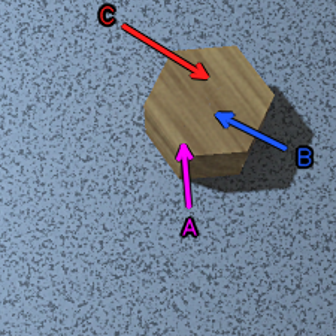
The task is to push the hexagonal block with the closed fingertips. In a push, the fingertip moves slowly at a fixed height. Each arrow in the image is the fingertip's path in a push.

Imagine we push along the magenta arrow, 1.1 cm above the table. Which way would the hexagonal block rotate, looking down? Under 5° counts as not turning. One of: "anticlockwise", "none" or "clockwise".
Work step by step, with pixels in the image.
The push goes from [188, 206] to [183, 146].
In the image, it goes mostly up.
The center of mass is at [206, 114].
The push's line passes left of the center of mass.
Pushing up, left of the center of mass, turns it clockwise.
Answer: clockwise
